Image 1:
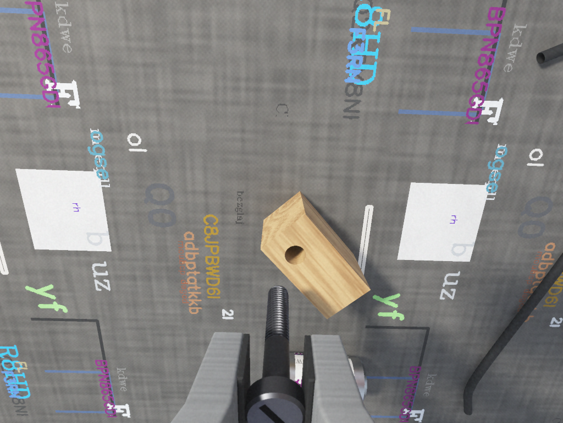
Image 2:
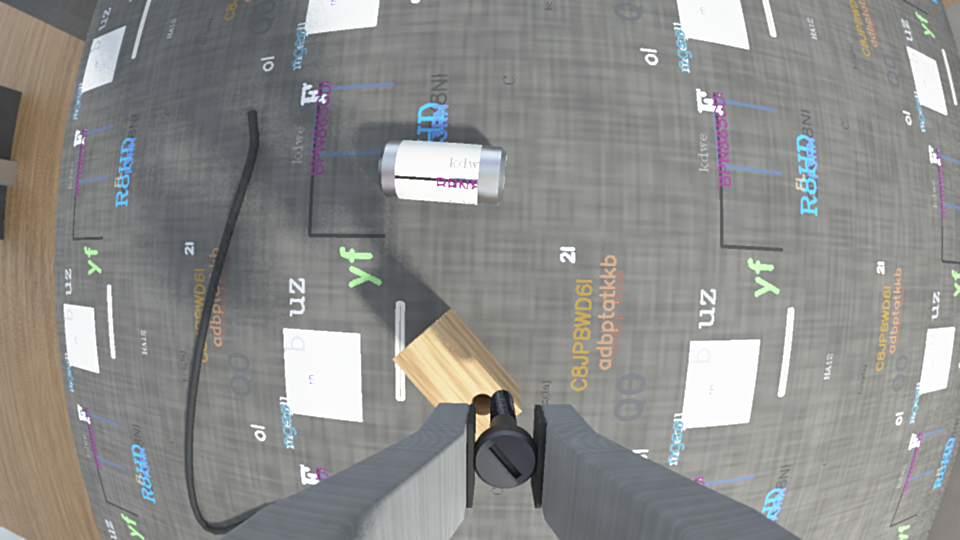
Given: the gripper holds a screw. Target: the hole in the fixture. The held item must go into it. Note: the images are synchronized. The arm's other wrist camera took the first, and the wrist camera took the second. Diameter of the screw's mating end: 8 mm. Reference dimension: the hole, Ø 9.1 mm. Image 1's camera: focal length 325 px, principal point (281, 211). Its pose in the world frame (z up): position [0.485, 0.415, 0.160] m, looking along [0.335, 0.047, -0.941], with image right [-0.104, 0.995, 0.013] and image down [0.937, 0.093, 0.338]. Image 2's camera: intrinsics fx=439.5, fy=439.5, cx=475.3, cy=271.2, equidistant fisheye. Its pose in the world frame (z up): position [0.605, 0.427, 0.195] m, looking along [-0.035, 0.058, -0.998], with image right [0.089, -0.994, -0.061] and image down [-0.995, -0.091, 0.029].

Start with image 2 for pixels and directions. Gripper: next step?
Move the screw 6.8 mm left and 8.2 mm away from the camera. Then slide it straight in.
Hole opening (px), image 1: (295, 255)
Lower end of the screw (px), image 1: (278, 293)
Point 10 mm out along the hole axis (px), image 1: (296, 266)
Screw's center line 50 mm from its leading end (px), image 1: (275, 416)
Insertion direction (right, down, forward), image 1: [-0.01, -0.34, 0.94]
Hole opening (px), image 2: (482, 404)
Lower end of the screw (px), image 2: (502, 400)
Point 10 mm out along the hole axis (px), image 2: (481, 413)
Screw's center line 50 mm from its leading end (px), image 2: (505, 460)
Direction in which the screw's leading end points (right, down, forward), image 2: [0.04, 0.00, 1.00]
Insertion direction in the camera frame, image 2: [0.06, -0.03, 1.00]
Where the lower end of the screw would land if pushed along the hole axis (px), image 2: (502, 385)
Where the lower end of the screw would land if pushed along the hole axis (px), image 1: (278, 270)

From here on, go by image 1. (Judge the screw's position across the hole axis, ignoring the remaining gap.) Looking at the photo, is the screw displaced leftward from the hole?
Yes
